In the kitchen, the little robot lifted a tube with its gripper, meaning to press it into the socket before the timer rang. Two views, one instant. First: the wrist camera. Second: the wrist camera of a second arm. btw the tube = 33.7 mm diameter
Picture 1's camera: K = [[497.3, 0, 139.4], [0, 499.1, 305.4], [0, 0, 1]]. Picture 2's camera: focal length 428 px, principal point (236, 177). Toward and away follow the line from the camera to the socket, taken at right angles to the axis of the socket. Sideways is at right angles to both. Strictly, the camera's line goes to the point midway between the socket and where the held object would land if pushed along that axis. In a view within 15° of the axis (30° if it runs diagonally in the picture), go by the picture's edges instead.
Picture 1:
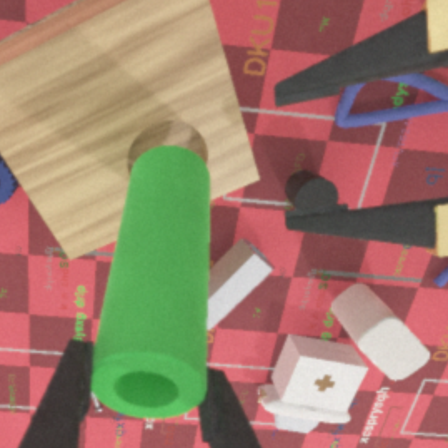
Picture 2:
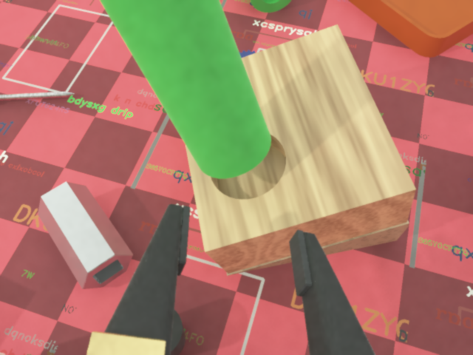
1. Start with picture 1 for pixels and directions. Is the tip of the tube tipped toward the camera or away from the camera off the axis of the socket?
toward
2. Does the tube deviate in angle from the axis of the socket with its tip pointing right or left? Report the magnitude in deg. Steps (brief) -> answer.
Tip at (170, 181)
50 mm back along its center line: (160, 263)
If it were straight, that would be at (192, 249)
The difference has a component of 35.5 px left
At about 2.89 px/mm, that's 35.5 / 2.89 = 12.3 mm
Its back end leans asin(12.3 / 50) = 14° that way, so its tip points right
Final answer: 14° right
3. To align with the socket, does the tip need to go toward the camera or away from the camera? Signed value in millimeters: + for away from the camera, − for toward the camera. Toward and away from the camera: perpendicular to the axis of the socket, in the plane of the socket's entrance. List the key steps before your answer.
Picture 1: tip at (170, 181), socket at (167, 161)
Picture 2: tip at (233, 148), socket at (247, 163)
Let g be the gap along the axis, d the offset away from picture 1's camera, and s the offset to the right in picture 1
s ≈ -1.9 mm
In picture 1 it looks 8.1 mm out along the axis: 0.45 g + 0.89 d + 0.01 s = 8.1
In picture 2 it looks -2.5 mm across the axis (right is positive): -0.98 d - 0.22 s = -2.5
Solving: g = 12.2 mm, d = 3.0 mm
Final answer: -3.0
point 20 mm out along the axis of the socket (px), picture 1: (175, 182)
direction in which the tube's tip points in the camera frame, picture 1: [0.11, -0.74, 0.66]
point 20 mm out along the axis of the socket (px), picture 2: (236, 140)
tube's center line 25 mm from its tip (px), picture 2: (212, 104)
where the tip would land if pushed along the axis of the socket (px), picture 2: (240, 161)
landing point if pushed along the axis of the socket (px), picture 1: (165, 168)
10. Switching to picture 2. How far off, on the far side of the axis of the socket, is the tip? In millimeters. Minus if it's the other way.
+2.5
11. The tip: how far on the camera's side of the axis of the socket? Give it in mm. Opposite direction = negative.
-2.5
